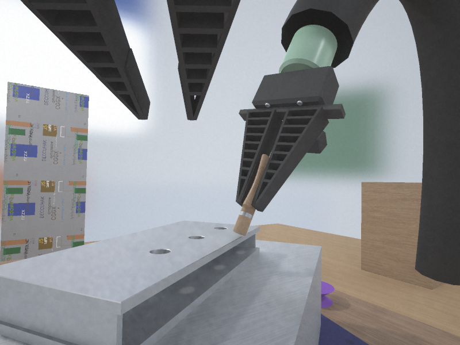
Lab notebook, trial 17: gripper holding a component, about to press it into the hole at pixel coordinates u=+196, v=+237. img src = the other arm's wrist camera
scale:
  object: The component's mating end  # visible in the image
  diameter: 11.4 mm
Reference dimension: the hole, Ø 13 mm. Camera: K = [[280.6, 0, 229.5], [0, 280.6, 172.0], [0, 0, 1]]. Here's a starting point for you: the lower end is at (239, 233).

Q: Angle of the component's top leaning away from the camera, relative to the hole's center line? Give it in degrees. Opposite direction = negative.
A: 17
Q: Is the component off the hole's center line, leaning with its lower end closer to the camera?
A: Yes
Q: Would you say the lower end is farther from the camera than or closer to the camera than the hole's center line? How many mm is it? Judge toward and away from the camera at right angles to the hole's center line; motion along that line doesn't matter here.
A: Unclear from this view: somewhere between 5 mm closer and 10 mm farther. I'd look again from closer, or from another side.
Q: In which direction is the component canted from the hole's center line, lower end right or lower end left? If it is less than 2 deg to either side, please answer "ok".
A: Left
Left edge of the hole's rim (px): (188, 237)
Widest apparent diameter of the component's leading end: 13 px
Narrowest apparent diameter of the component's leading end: 2 px
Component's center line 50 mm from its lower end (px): (260, 179)
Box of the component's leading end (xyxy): [233, 230, 245, 235]
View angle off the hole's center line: 79 deg
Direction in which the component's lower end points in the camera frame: [-0.37, 0.87, -0.31]
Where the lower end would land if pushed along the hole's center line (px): (239, 237)
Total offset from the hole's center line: 34 mm
